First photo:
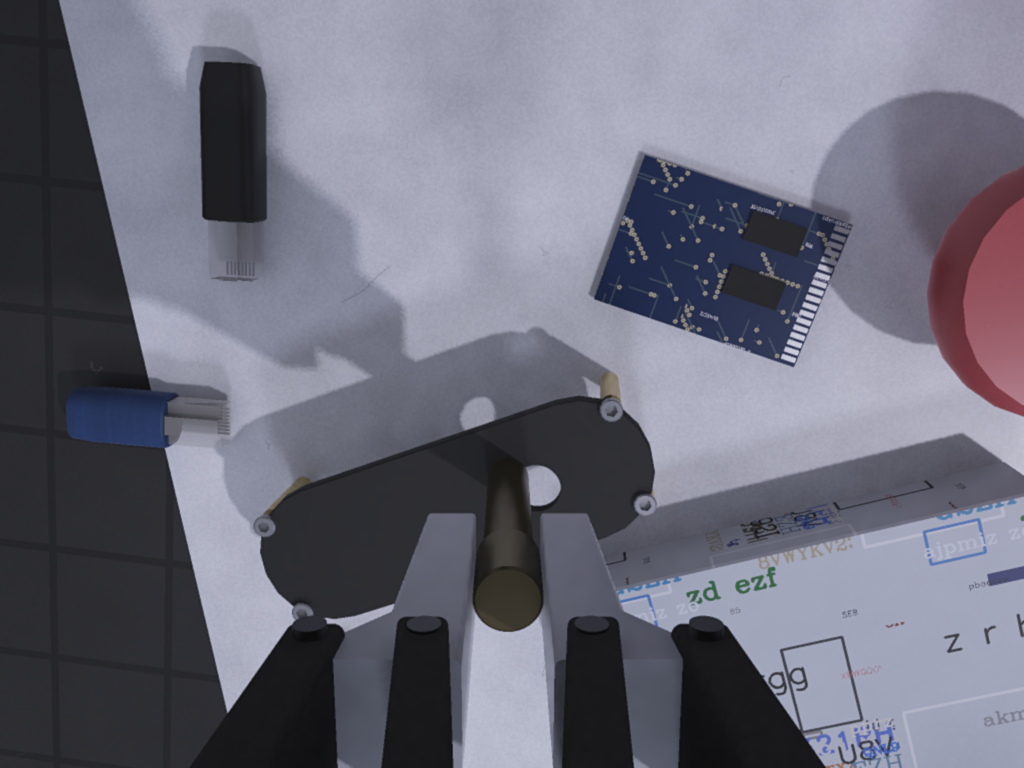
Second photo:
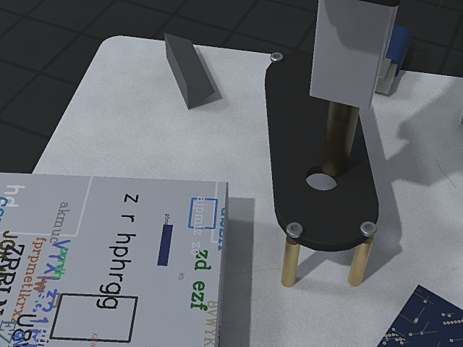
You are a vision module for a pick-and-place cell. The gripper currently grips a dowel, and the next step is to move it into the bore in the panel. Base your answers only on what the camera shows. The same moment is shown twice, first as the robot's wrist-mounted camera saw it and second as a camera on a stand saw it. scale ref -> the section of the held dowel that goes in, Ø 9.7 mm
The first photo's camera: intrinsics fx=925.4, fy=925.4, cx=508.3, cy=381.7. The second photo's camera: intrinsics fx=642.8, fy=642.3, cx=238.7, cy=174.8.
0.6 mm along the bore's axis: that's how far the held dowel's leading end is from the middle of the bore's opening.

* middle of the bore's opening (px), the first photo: (536, 488)
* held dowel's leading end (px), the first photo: (508, 478)
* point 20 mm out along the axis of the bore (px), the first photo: (530, 519)
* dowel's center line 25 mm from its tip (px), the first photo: (508, 515)
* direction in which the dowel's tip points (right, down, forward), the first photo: [0.00, -0.21, 0.98]
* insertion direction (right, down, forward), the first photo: [0.09, -0.22, 0.97]
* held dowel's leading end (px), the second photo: (334, 165)
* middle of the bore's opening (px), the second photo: (322, 177)
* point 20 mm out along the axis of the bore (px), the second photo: (328, 137)
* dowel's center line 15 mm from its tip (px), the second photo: (338, 138)
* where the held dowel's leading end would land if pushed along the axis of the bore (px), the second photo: (333, 166)
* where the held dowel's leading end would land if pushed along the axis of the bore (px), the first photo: (508, 477)
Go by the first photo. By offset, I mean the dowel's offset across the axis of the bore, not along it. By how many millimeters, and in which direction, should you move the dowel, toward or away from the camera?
1.2 mm away from the camera
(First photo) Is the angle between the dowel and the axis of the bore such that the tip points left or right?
left
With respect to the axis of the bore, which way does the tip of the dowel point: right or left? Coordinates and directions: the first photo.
left
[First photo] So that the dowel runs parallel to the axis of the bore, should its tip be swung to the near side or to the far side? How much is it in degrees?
1.3° to the near side
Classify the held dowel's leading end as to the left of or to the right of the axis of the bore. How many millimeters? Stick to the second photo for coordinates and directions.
3.4 mm right
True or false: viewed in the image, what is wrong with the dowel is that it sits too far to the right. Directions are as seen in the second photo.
True
